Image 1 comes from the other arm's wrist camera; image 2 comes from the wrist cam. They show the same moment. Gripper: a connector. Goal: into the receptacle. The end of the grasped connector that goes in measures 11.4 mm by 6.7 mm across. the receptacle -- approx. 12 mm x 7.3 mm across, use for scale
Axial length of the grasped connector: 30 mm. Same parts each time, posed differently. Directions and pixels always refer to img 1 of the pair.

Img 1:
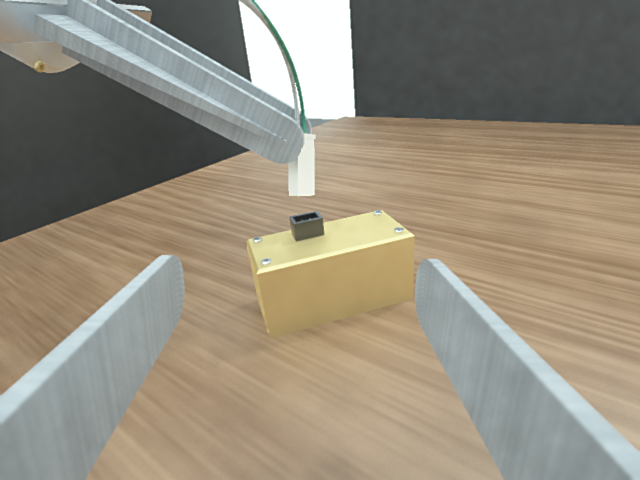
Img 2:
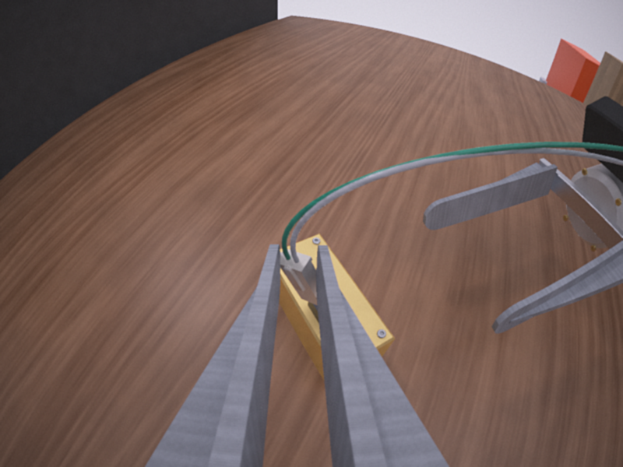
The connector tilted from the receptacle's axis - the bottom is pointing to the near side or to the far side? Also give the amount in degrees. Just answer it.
19° to the near side
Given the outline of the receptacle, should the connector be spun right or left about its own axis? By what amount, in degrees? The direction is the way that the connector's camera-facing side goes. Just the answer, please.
30° left
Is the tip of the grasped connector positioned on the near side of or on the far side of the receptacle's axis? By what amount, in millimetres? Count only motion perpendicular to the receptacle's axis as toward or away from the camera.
5.3 mm to the far side
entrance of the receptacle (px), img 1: (305, 217)
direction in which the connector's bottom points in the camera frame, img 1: [0.00, 0.99, 0.15]

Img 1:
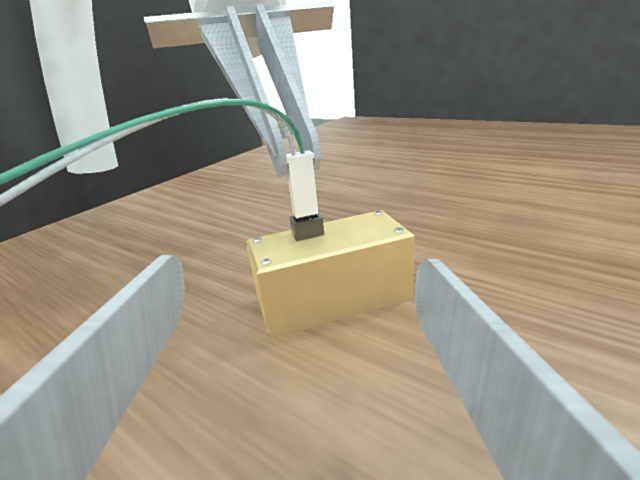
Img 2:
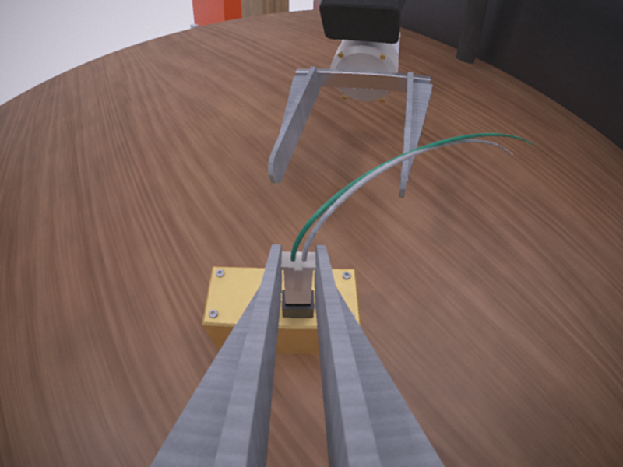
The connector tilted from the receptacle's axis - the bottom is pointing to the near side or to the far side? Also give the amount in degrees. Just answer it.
0°
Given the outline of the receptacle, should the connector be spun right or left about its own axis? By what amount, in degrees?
0°
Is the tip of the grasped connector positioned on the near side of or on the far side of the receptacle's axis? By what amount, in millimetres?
0.0 mm
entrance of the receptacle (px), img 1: (305, 217)
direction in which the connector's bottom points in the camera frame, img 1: [0.10, 0.88, 0.46]

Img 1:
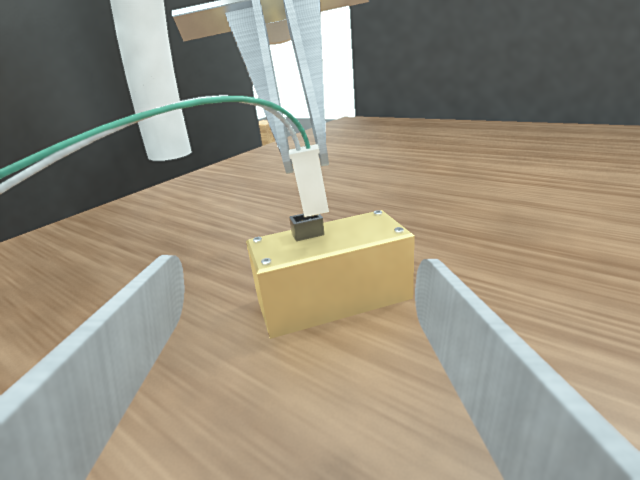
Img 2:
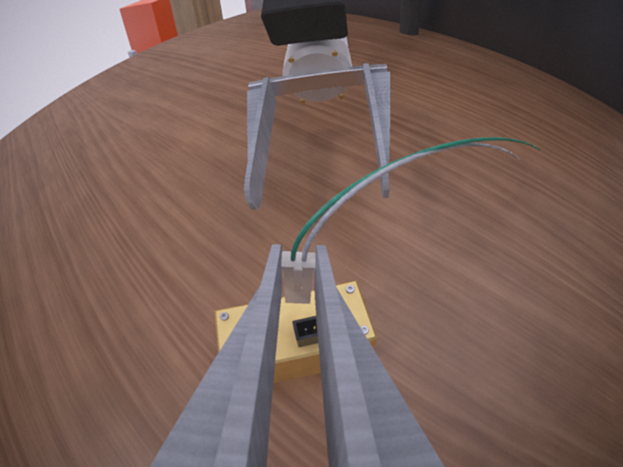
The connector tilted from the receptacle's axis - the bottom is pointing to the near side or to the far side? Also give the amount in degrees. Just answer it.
1° to the far side
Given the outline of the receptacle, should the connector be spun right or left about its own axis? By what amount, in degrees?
14° right
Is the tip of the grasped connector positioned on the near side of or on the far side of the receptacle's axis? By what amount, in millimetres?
11.8 mm to the near side
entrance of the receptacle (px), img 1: (305, 217)
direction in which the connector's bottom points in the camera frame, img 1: [0.18, 0.86, 0.48]
